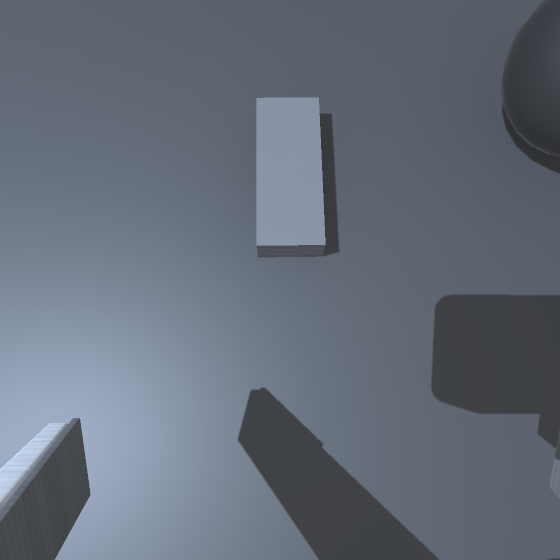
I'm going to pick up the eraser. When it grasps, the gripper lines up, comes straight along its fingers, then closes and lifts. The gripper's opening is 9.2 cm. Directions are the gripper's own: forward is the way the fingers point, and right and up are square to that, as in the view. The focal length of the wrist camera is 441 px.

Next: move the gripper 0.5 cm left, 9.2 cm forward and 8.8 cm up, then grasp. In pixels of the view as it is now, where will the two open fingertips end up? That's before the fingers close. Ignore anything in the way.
[149, 65] and [414, 64]

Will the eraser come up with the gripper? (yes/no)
no

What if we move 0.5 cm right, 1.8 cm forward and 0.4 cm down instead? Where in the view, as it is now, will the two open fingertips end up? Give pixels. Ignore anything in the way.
[141, 419] and [526, 413]

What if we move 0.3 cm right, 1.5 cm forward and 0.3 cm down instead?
[127, 425] and [527, 419]

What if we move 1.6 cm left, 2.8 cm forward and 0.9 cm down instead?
[71, 418] and [421, 413]
